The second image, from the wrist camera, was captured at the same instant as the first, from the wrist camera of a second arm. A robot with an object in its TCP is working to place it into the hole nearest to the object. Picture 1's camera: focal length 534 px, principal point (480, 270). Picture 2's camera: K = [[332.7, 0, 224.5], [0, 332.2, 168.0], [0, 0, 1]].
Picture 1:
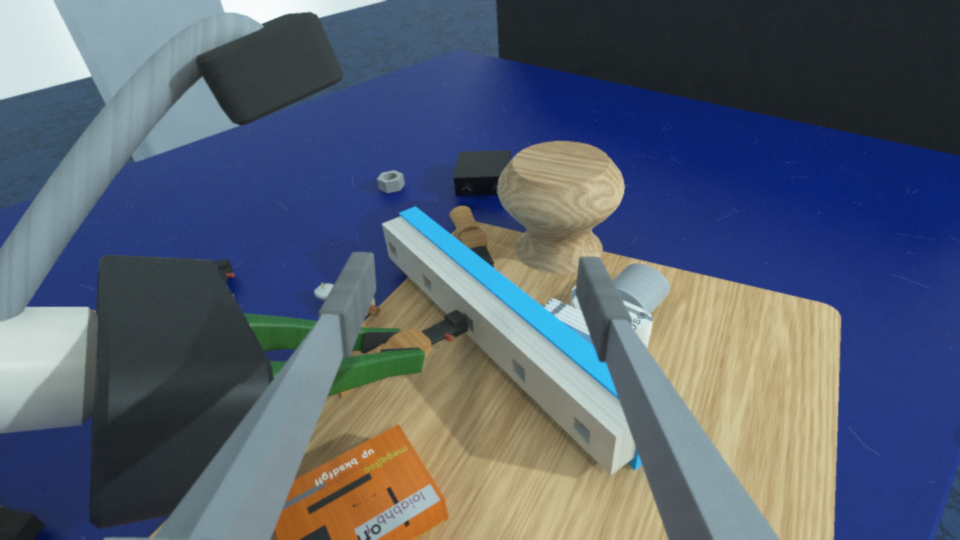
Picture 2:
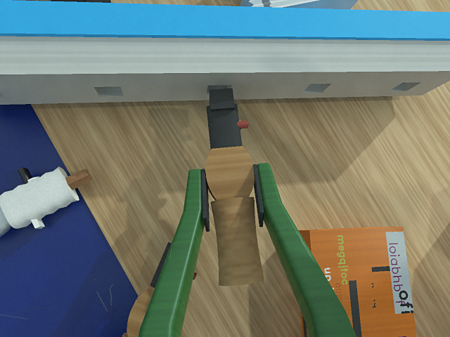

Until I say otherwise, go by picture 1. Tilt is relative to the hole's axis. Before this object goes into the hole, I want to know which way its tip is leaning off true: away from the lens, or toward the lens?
Away from the lens

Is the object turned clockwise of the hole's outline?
No.

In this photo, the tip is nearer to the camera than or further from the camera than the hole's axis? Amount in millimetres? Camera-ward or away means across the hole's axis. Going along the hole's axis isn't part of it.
2.7 mm nearer

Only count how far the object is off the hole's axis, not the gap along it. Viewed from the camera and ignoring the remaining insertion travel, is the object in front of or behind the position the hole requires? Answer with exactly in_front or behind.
in_front

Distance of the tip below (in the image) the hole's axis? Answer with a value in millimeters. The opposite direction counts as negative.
-2.5

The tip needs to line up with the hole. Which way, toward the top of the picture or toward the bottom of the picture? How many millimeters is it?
2.5 mm down
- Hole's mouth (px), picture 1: (468, 322)
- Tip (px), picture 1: (462, 320)
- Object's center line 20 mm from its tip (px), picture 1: (431, 335)
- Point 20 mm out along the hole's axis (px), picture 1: (436, 339)
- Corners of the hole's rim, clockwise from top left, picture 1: (462, 311), (472, 320), (474, 333), (464, 324)
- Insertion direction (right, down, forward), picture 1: [0.82, -0.40, 0.42]
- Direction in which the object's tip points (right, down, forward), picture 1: [0.81, -0.37, 0.46]
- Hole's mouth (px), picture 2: (218, 90)
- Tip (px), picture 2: (220, 93)
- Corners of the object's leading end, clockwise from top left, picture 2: (209, 89), (231, 88), (230, 97), (209, 99)
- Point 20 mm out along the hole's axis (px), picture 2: (222, 136)
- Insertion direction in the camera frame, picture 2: [-0.09, -0.98, 0.16]
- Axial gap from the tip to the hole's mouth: 3.1 mm
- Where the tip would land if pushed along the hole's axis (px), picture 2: (219, 86)
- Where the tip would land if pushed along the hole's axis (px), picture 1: (467, 317)

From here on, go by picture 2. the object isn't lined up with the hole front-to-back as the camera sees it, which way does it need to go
back, away from the camera
